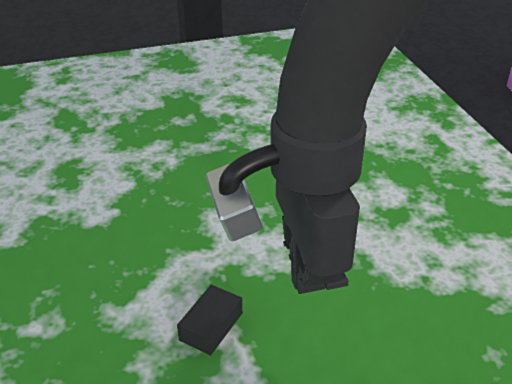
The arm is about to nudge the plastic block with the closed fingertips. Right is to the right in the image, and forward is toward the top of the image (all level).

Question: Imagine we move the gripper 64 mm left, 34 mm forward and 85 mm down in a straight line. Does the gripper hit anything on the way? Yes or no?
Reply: Yes
